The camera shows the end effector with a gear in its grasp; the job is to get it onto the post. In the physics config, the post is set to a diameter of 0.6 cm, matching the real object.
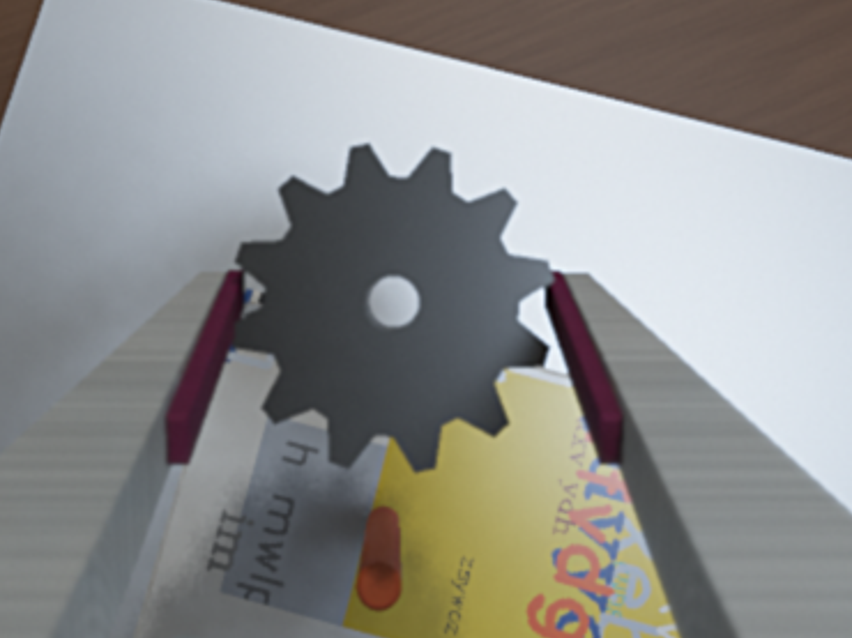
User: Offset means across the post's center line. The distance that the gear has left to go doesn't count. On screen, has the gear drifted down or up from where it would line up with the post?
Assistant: Up
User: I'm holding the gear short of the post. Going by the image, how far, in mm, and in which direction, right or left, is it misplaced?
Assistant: 1.9 mm, right
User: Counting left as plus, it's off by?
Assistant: -1.9 mm
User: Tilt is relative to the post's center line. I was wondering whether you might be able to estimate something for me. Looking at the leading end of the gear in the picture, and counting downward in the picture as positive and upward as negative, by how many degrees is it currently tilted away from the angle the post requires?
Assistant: -4°
